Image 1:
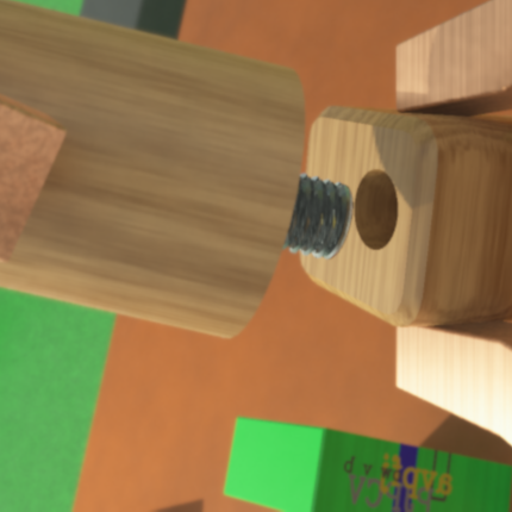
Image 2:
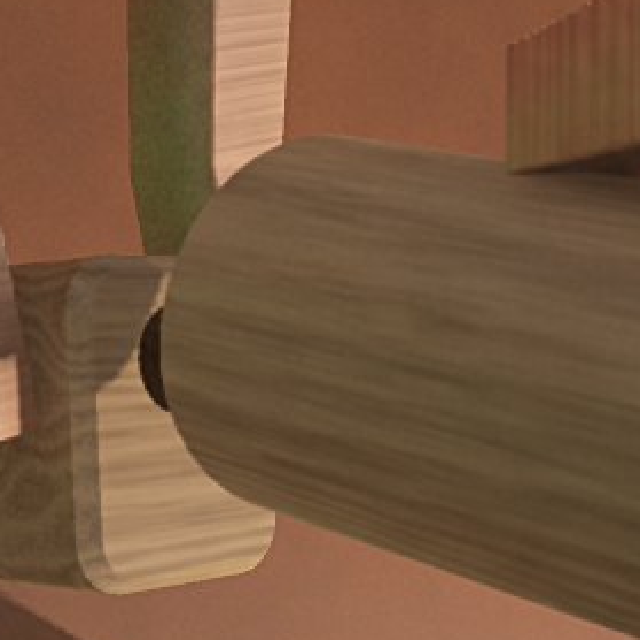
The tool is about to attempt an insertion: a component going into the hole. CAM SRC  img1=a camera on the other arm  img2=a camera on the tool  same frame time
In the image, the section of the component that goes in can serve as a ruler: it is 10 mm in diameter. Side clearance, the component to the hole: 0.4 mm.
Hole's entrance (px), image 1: (375, 209)
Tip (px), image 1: (337, 222)
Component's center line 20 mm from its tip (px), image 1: (183, 185)
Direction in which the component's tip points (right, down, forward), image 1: [0.94, 0.21, 0.25]
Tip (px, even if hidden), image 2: (244, 308)
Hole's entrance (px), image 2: (178, 358)
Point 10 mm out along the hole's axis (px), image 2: (254, 355)
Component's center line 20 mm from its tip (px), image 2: (382, 342)
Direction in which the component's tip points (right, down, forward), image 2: [-0.54, -0.19, 0.82]
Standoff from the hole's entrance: 8 mm
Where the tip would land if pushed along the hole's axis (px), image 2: (182, 312)
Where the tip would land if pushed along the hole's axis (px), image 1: (393, 221)

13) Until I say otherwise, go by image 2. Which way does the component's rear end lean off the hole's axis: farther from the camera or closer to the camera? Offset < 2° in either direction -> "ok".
Closer

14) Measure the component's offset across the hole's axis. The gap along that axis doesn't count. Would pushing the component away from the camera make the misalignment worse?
Yes

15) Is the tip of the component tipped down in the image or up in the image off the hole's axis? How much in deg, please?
10.7° up

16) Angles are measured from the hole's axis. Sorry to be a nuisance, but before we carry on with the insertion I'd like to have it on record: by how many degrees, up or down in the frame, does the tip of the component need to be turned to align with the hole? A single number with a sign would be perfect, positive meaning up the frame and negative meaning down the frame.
-10.7°
